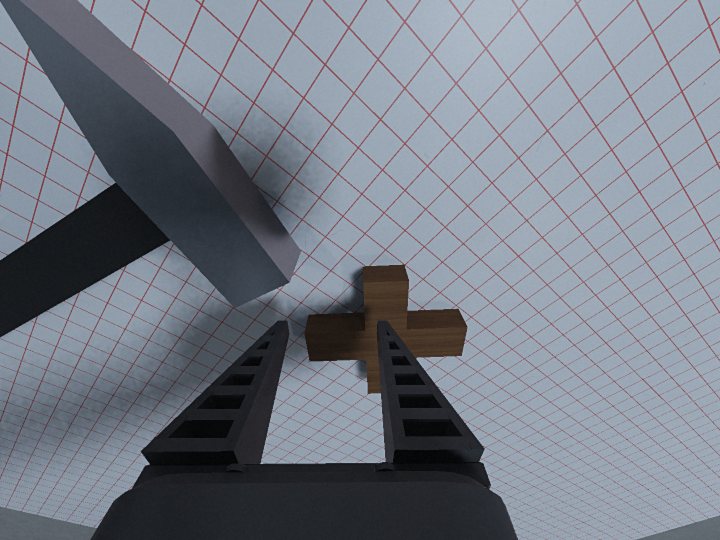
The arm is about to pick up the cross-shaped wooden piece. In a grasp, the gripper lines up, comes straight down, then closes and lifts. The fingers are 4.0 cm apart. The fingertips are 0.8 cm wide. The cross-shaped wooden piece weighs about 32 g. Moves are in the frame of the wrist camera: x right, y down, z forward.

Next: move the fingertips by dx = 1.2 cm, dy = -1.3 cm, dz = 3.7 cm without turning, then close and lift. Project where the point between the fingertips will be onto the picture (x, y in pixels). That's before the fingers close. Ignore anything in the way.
(360, 291)

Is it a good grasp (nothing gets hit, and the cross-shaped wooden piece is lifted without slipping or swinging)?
No

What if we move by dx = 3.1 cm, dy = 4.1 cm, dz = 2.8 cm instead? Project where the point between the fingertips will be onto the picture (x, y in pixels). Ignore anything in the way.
(394, 391)
